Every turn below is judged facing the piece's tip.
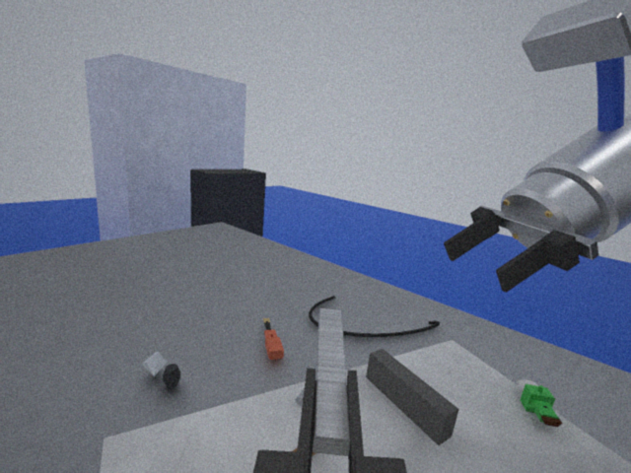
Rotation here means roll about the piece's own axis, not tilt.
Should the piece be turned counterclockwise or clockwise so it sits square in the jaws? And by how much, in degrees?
clockwise, 5°

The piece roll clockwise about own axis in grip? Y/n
no
